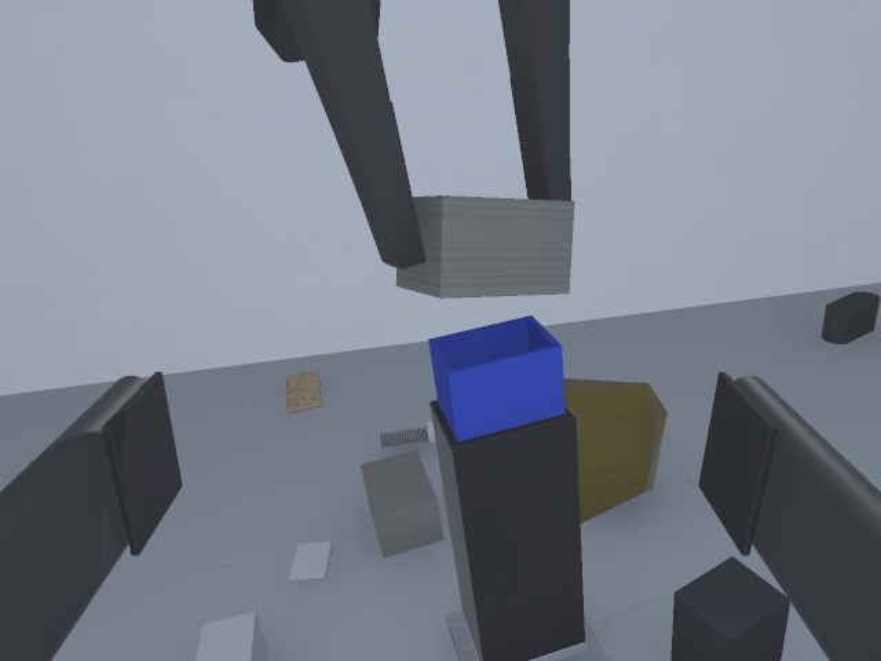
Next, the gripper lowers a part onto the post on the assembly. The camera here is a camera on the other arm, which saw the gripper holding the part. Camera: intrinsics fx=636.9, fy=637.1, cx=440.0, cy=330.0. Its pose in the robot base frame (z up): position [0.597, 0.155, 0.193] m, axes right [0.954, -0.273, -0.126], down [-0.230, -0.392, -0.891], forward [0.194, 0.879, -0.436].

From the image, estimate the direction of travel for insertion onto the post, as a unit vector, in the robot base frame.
[0.00, 0.00, -1.00]
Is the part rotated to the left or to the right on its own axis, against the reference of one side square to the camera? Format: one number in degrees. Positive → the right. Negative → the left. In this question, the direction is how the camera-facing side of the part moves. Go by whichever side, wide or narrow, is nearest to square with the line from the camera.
30
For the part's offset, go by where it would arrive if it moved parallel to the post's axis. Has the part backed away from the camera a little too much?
Yes
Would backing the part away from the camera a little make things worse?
Yes
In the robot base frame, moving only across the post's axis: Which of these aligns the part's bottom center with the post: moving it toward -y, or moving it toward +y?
-y
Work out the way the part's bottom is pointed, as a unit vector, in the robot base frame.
[-0.22, -0.23, -0.95]
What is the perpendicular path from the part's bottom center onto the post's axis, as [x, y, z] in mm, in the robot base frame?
[1.1, -2.0, 0.0]
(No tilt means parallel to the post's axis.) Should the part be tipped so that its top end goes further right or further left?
left
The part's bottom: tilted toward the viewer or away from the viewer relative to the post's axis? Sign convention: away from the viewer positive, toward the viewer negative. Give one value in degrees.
-17
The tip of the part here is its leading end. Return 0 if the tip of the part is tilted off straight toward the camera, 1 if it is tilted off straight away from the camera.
0
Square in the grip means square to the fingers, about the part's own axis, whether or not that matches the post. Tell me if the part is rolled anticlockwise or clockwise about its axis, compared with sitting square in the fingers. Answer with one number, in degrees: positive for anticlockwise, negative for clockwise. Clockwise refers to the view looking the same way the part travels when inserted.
-3
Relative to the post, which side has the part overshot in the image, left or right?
Left
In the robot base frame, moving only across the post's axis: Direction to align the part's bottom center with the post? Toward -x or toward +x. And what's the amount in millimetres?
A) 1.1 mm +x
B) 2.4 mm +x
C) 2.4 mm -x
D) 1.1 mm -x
A
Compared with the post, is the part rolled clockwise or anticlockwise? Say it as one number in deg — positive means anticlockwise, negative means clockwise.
12
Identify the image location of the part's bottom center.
x=480, y=290
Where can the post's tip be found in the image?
x=492, y=342
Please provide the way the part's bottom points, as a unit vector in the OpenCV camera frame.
[-0.02, 0.98, 0.17]
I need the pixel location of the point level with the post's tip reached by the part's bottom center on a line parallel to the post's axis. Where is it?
x=486, y=340
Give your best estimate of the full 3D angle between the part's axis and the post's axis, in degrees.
18°
